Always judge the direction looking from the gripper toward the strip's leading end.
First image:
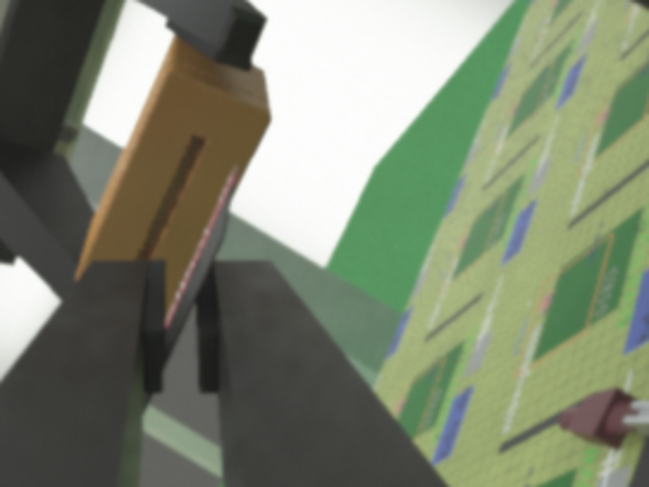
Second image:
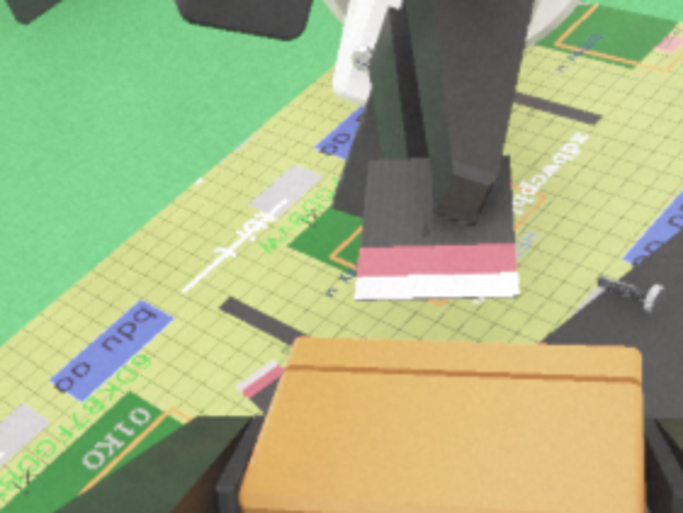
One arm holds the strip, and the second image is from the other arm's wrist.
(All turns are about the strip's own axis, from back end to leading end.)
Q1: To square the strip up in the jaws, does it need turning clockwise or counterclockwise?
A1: Counterclockwise
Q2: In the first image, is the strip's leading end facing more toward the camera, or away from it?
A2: Away
